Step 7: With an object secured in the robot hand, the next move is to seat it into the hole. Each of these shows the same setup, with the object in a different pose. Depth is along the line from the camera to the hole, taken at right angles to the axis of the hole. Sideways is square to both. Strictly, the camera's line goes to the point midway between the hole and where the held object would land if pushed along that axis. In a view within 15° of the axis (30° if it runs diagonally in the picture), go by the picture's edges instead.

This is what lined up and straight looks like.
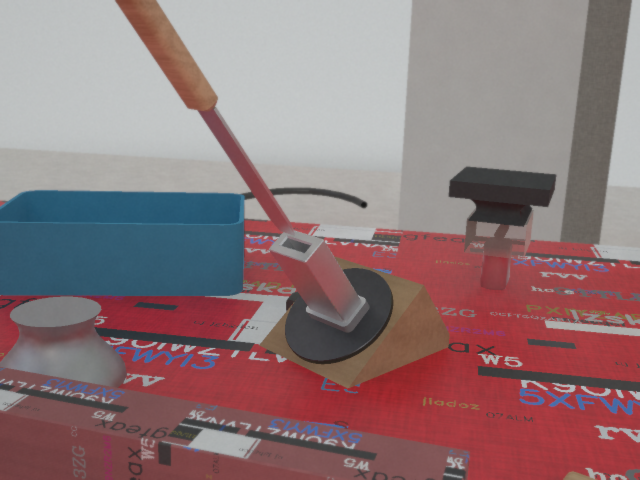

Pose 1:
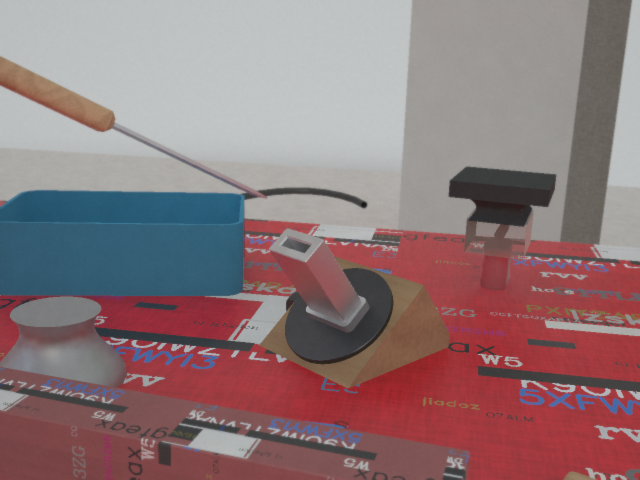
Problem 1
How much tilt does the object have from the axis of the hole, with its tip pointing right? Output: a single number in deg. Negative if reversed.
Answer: 27
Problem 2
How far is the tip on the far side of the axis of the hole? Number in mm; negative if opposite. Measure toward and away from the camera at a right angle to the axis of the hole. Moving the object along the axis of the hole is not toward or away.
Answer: 5.2
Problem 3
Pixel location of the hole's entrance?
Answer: (295,244)
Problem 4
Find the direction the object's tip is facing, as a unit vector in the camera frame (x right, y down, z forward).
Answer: [0.77, 0.36, 0.53]
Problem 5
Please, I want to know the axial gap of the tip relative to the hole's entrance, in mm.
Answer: 27.2 mm

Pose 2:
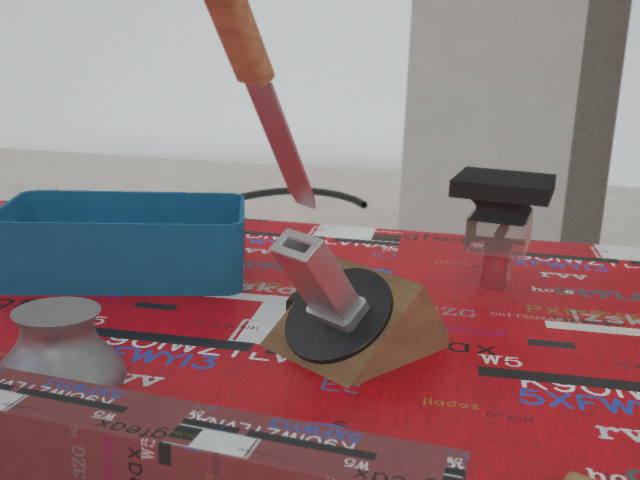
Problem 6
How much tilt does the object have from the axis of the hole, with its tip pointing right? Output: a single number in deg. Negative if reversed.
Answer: -7
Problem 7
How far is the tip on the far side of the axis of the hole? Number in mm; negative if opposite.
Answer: 1.8
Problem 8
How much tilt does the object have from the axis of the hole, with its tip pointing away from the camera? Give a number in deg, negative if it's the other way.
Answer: 12
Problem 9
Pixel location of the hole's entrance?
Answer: (295,244)
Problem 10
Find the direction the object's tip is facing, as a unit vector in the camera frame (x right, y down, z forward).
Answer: [0.24, 0.60, 0.76]
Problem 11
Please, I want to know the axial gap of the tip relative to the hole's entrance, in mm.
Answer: 13.5 mm

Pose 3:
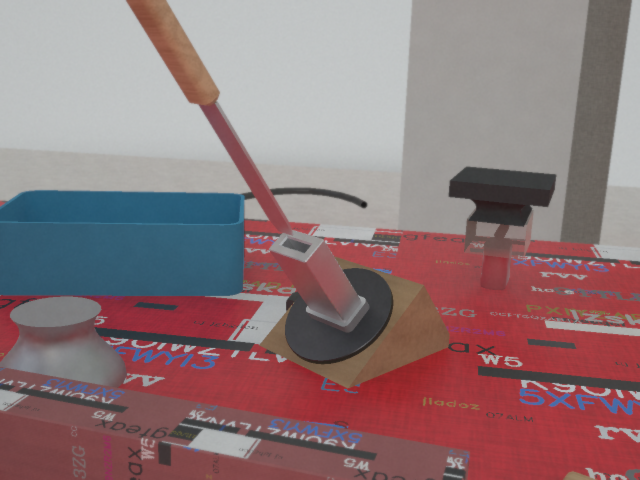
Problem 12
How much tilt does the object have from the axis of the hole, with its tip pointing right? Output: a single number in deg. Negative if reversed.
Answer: -2
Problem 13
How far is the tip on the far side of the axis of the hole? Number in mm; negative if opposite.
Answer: -0.6
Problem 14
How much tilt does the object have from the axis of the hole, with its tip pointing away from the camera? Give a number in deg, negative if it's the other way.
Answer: -2
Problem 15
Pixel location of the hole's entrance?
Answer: (295,244)
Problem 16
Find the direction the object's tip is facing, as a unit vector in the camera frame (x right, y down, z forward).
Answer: [0.40, 0.70, 0.59]
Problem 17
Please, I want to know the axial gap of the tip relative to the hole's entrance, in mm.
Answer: 8.4 mm

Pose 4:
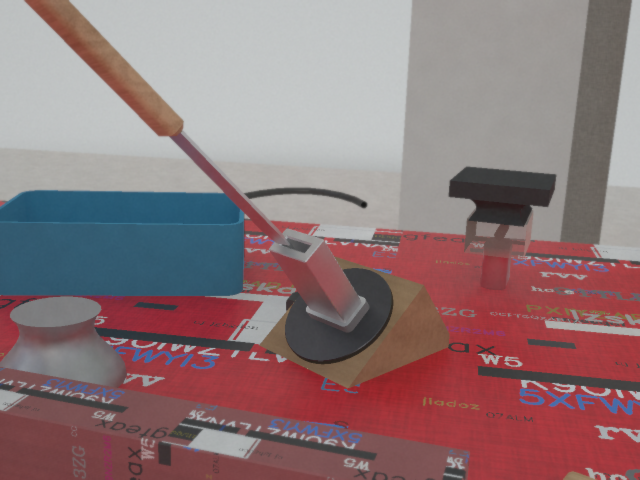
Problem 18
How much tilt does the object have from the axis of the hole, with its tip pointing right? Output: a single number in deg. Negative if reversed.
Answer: 9
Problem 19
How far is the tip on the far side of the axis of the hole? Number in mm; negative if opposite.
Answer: 2.9
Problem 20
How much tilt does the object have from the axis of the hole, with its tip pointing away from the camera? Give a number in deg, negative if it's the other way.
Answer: -6
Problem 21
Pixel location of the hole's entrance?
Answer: (295,244)
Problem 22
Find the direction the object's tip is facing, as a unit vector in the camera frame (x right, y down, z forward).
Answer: [0.58, 0.62, 0.52]
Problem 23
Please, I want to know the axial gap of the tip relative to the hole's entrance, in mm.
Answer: 1.7 mm

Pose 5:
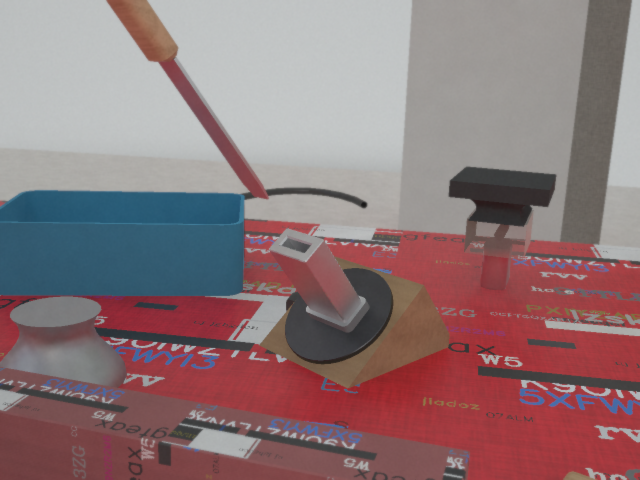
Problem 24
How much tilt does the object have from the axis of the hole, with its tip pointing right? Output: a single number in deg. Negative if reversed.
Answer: 1
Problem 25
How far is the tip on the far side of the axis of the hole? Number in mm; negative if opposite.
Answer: 1.3
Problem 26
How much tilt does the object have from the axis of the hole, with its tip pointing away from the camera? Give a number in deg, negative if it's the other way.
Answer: -3
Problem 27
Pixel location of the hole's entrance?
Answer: (295,244)
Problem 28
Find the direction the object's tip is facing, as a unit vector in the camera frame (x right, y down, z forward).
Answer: [0.45, 0.69, 0.57]
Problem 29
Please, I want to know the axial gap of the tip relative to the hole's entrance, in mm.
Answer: 29.5 mm

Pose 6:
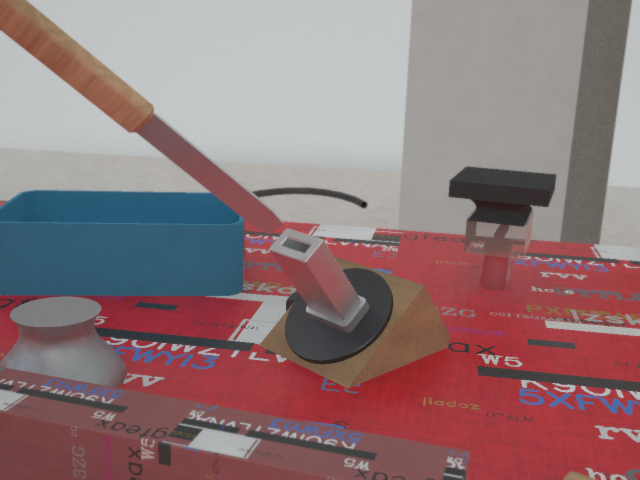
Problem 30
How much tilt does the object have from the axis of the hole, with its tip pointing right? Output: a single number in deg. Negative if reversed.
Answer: 16
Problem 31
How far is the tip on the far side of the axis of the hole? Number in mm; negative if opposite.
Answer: -0.1
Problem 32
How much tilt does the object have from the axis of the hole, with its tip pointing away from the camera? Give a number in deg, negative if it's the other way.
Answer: -13
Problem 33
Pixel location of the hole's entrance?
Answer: (295,244)
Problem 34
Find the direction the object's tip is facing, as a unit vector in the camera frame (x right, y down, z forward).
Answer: [0.70, 0.58, 0.42]
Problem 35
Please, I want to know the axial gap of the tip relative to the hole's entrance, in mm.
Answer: 13.0 mm

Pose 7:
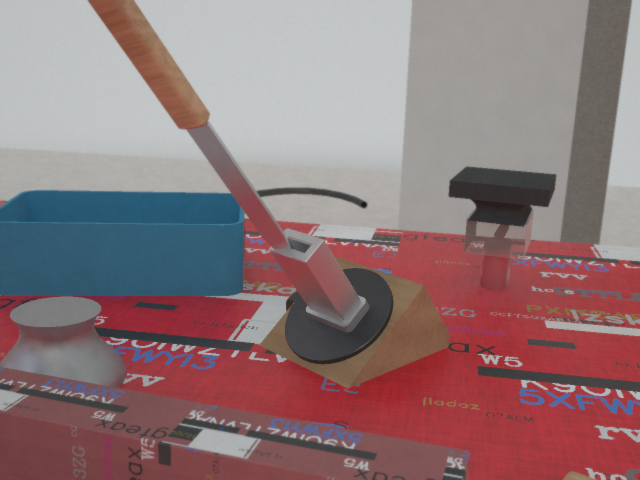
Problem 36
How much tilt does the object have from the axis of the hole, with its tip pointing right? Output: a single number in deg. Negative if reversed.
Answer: 1
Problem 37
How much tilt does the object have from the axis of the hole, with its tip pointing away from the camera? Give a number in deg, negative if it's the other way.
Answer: -3
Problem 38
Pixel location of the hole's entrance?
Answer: (295,244)
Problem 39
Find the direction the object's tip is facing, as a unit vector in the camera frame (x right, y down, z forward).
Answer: [0.44, 0.69, 0.58]
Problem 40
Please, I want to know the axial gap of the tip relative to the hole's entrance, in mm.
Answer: 0.4 mm
